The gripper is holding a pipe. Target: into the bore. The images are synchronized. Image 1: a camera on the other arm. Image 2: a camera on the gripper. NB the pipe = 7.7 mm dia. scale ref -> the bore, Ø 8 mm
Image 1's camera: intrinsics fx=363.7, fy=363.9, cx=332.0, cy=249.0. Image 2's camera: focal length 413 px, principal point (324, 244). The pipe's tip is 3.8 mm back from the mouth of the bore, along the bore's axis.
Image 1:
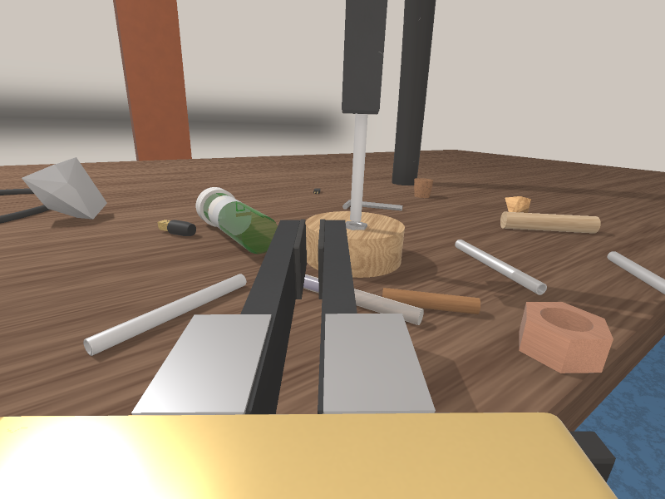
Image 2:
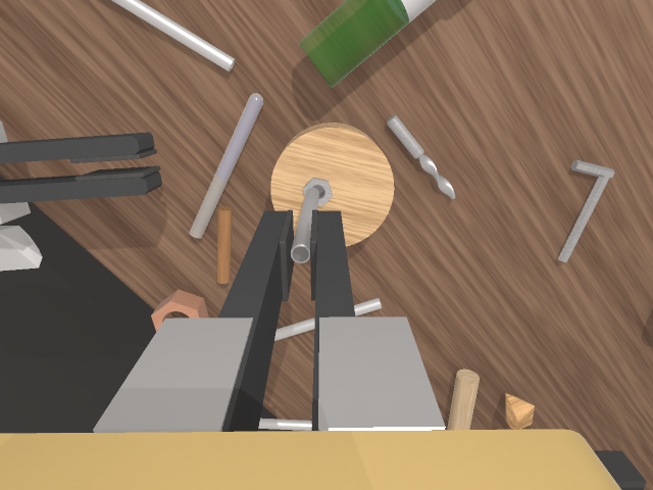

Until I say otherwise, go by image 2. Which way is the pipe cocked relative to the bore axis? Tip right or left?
Right
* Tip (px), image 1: (355, 219)
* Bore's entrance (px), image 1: (355, 224)
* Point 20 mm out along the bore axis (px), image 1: (357, 195)
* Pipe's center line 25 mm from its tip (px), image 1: (357, 183)
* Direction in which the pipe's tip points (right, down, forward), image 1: [-0.03, 0.93, 0.37]
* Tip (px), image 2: (312, 194)
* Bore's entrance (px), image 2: (317, 192)
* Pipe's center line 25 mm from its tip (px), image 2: (310, 206)
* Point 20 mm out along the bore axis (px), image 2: (317, 202)
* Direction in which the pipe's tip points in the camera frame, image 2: [0.02, -0.37, 0.93]
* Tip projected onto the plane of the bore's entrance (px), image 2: (312, 192)
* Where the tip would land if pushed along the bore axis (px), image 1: (355, 225)

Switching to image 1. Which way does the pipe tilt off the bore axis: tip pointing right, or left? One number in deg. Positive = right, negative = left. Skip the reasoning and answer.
0
